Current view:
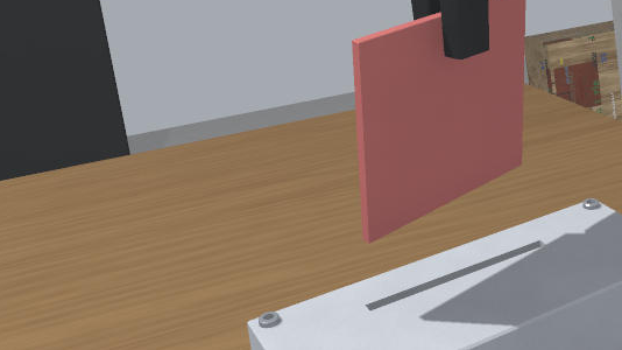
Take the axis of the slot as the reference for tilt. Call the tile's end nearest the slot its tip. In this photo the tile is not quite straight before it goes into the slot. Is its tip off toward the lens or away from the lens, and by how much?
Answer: Away from the lens, 7°
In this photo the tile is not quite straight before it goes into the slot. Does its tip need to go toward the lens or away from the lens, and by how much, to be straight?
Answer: Toward the lens, 7°
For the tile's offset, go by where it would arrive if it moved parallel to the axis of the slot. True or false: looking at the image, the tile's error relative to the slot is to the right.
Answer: False
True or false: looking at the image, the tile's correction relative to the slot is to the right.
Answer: True
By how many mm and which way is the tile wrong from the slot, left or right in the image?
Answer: 2 mm left
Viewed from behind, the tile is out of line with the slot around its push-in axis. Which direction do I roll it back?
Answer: Clockwise
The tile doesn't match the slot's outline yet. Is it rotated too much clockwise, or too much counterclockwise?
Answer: It's rotated too much counterclockwise.
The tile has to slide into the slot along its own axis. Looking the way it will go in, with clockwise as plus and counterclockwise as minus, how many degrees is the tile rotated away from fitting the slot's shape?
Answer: -13°
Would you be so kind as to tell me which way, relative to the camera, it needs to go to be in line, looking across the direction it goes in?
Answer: Away from the camera
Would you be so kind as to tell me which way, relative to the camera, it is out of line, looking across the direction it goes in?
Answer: Toward the camera
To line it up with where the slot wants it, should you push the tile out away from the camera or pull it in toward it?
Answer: Push out
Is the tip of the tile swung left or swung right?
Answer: It's swung left.
